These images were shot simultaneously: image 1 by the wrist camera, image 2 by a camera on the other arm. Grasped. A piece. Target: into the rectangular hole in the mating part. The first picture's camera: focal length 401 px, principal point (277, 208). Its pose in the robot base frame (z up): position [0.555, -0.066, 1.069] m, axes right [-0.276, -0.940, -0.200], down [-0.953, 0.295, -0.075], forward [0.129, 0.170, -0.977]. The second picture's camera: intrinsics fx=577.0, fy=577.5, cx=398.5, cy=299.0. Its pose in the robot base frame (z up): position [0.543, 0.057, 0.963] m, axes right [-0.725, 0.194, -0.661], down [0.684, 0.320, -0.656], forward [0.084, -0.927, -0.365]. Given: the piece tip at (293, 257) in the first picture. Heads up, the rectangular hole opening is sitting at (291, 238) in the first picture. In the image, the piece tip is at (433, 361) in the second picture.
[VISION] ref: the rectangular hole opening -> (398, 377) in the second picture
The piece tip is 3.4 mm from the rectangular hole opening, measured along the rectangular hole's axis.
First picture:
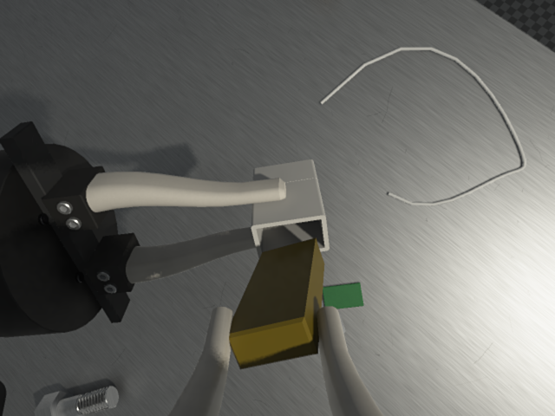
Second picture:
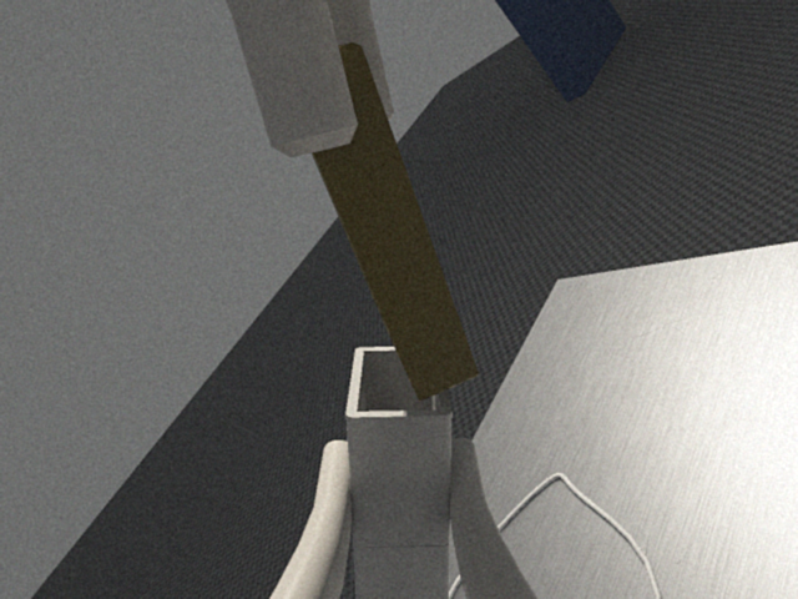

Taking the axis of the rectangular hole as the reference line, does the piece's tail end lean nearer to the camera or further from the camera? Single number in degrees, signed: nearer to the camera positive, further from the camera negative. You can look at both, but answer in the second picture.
8
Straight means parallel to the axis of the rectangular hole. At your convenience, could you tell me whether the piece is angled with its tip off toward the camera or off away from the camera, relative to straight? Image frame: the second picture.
Away
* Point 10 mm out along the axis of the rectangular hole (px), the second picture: (397, 329)
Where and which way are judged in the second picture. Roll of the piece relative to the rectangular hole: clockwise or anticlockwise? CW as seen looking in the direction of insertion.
Anticlockwise
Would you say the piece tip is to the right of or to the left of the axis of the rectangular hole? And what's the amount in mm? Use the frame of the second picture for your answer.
Right, 6.8 mm
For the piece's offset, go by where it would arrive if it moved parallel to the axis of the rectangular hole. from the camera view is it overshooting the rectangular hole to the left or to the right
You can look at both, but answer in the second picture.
to the right
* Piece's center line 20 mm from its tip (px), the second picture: (397, 270)
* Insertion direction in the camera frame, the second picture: [0.02, 0.94, 0.33]
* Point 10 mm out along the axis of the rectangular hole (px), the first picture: (292, 255)
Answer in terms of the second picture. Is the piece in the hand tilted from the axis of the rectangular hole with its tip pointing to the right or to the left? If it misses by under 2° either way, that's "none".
Right
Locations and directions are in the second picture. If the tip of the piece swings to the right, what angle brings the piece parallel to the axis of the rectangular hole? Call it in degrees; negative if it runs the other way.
-19
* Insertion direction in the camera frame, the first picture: [-0.03, -0.57, 0.82]
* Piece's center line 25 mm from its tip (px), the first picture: (285, 287)
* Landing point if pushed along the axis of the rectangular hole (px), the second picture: (433, 377)
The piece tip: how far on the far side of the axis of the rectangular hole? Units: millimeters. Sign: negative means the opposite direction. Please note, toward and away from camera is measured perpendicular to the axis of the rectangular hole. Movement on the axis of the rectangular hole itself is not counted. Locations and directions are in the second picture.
0.0
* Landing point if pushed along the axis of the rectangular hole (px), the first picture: (292, 251)
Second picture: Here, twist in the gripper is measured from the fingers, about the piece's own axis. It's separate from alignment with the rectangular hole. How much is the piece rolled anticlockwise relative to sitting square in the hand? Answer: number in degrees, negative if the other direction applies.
19
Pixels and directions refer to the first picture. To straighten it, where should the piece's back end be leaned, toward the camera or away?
It should be leaned away from the camera.
